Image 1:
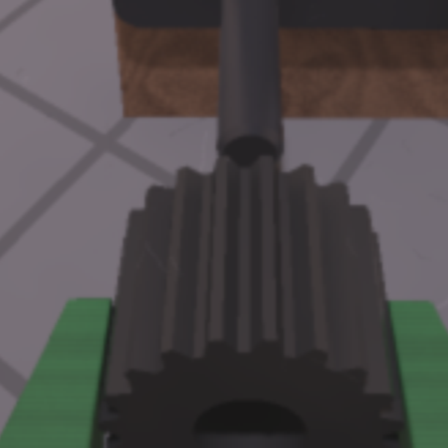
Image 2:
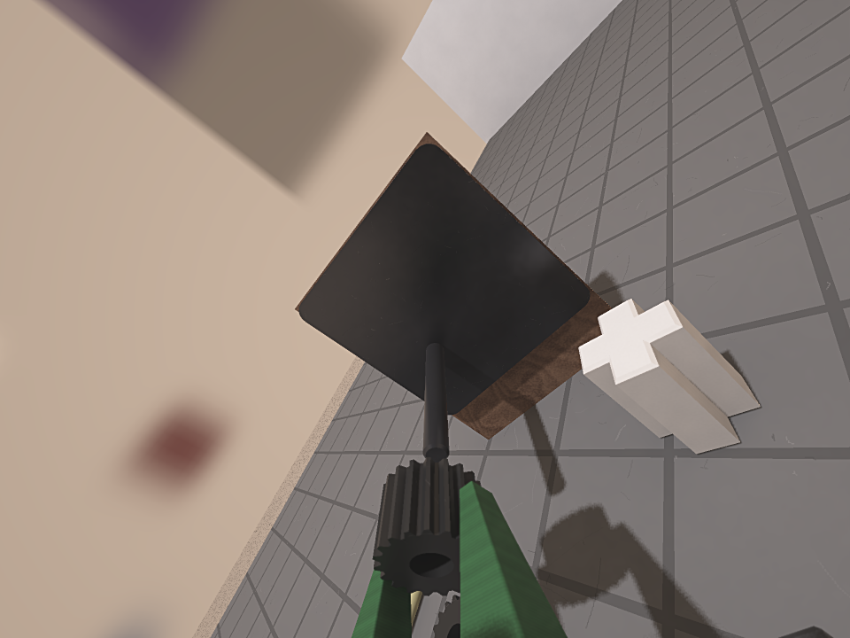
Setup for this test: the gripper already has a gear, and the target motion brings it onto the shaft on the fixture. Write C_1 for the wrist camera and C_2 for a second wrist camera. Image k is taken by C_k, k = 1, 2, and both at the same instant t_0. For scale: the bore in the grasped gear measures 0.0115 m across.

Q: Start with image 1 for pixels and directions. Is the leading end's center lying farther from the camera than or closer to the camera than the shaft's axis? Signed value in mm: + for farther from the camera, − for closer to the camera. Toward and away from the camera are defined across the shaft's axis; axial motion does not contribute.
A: -1.7
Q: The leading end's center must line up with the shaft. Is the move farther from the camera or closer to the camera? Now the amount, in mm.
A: Farther, 1.7 mm
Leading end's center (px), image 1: [250, 245]
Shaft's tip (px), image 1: [250, 154]
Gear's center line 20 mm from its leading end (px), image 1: [250, 422]
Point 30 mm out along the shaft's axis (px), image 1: [251, 382]
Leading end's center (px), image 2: [432, 491]
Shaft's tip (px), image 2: [436, 455]
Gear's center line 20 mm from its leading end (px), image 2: [431, 561]
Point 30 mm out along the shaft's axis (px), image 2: [437, 544]
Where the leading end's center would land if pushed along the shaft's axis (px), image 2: [432, 452]
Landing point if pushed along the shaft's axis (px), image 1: [250, 145]
